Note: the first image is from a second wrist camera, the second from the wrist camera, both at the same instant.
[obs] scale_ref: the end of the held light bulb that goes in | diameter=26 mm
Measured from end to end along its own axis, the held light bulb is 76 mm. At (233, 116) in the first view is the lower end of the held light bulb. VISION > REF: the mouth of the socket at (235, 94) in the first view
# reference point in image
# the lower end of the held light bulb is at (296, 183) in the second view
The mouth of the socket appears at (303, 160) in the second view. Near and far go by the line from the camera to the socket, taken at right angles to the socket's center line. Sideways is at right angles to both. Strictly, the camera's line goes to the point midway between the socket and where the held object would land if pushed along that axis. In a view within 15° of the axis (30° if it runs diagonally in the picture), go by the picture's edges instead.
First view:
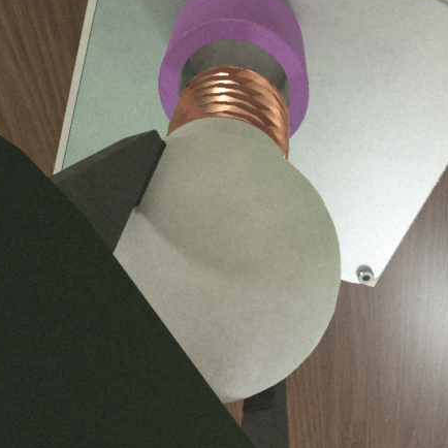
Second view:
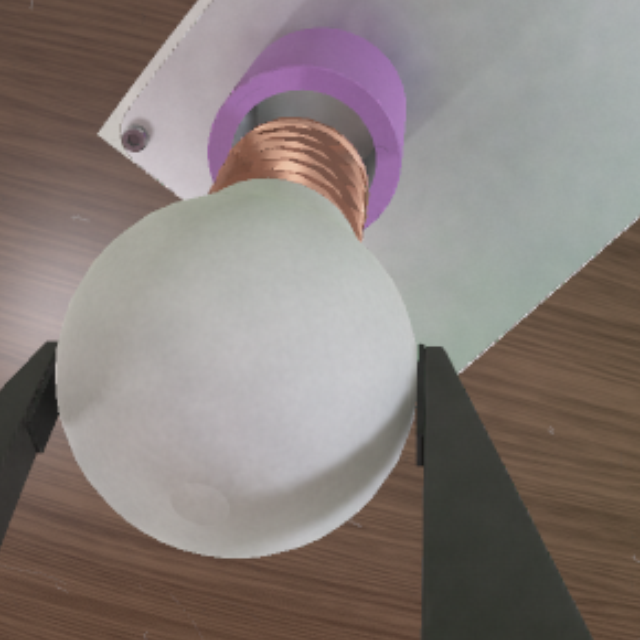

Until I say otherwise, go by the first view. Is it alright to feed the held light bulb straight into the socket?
Not yet. Swing the held light bulb's tail end 2° right, pivoting on its leading end. Then slide it straight in.
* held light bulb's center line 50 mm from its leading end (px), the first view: (210, 252)
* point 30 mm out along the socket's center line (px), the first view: (229, 155)
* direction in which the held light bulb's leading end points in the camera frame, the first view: [-0.07, -0.63, 0.78]
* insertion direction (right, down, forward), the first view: [-0.10, -0.62, 0.78]
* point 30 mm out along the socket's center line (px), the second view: (277, 230)
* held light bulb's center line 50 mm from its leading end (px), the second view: (242, 355)
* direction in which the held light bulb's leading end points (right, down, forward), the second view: [0.01, -0.58, 0.81]
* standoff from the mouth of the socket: 11.4 mm
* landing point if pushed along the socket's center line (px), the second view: (305, 159)
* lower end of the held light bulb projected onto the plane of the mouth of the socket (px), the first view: (235, 95)
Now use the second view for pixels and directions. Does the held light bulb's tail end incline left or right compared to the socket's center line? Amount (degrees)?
right, 1°
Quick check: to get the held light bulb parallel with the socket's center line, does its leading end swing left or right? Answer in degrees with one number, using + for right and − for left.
1
